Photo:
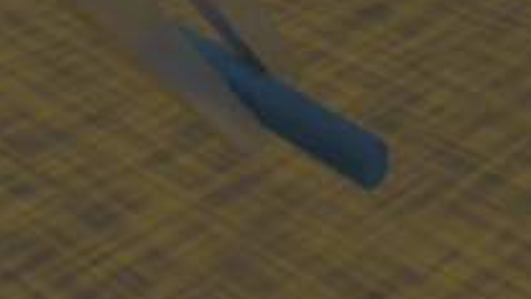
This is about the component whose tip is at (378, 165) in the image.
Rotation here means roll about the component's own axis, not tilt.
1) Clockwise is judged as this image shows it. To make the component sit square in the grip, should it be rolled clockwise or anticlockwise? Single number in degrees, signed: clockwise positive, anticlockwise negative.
-18
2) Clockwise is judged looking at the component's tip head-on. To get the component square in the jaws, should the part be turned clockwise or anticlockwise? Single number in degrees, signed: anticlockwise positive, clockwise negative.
+18
